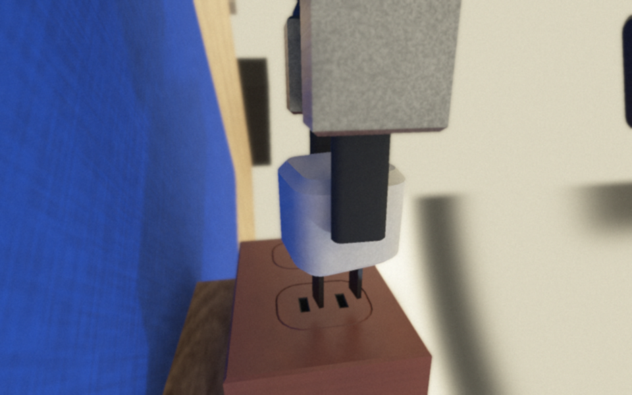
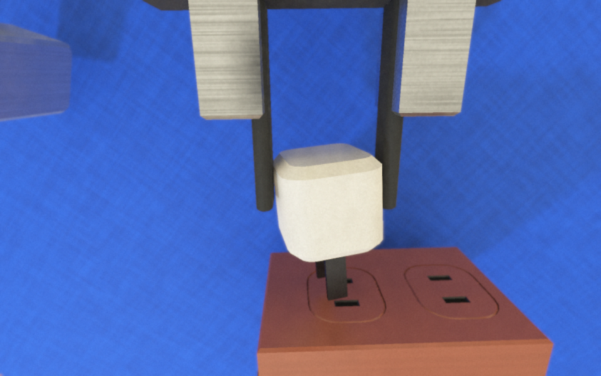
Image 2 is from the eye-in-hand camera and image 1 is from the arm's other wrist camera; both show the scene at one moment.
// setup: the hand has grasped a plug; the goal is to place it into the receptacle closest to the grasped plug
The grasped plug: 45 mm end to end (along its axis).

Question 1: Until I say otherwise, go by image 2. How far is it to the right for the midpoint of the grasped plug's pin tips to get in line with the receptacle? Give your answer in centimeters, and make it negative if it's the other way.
+0.4
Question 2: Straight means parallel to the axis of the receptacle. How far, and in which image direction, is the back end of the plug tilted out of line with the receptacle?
4° to the left
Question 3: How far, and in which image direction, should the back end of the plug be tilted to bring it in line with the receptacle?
4° to the right
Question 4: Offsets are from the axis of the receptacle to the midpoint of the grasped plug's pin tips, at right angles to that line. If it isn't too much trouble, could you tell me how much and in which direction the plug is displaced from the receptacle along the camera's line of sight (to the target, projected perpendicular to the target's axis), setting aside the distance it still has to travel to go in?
4 mm toward the camera
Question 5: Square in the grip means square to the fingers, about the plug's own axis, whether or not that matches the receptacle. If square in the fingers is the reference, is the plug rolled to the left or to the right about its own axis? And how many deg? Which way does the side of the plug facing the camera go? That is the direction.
11° right
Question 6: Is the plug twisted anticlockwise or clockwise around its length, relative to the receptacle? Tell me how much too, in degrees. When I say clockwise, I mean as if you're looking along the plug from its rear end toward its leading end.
11° anticlockwise
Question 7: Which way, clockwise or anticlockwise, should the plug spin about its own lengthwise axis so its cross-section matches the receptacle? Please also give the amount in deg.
11° clockwise
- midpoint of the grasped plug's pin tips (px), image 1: [336, 298]
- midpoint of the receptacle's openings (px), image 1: [322, 302]
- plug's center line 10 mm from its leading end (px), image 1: [337, 271]
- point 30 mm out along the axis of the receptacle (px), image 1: [321, 219]
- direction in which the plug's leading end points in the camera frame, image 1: [0.01, 0.92, 0.39]
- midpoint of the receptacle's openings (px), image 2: [343, 291]
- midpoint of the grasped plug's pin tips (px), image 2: [331, 286]
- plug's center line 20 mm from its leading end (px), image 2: [327, 231]
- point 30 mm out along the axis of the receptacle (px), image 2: [345, 210]
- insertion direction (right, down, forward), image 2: [0.03, 0.95, 0.30]
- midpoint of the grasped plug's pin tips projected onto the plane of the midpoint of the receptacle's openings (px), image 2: [331, 298]
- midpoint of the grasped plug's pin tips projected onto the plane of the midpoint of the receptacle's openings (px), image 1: [336, 310]
